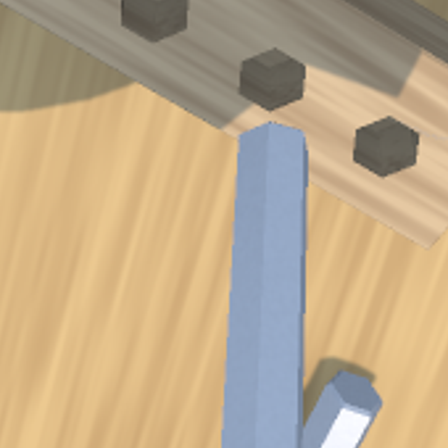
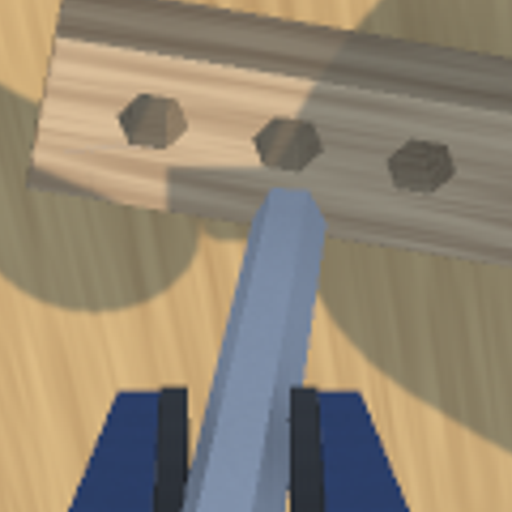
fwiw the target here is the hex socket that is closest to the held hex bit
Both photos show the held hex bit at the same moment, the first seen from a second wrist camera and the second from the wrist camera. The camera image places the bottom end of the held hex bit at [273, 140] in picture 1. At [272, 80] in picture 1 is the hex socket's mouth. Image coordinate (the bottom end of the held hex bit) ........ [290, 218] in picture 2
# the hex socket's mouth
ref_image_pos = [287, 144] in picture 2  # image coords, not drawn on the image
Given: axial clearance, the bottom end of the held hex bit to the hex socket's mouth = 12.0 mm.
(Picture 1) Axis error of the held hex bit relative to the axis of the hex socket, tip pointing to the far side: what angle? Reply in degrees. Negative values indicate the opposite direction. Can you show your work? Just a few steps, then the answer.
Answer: Tip at [273, 140]
30 mm back along its center line: [263, 411]
If it were straight, that would be at [275, 332]
The difference has a component of 94.3 px to the far side
At about 8.76 px/mm, that's 94.3 / 8.76 = 10.8 mm
Its tail end leans asin(10.8 / 30) = 21° that way, so its tip points to the near side
Final answer: -21
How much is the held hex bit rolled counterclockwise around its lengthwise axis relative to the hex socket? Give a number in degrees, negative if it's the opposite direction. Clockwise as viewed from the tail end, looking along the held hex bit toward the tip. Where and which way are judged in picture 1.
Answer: 12
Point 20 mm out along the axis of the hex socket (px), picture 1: [273, 186]
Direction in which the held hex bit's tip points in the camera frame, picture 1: [0.04, -0.68, 0.73]
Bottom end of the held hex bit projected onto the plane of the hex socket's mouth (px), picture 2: [287, 145]
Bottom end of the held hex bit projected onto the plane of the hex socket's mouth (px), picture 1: [273, 79]
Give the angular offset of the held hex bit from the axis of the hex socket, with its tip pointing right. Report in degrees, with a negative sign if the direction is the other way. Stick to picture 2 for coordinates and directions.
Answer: 5
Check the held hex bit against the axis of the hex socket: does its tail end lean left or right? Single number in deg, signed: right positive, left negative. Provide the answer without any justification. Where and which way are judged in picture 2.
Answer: -5
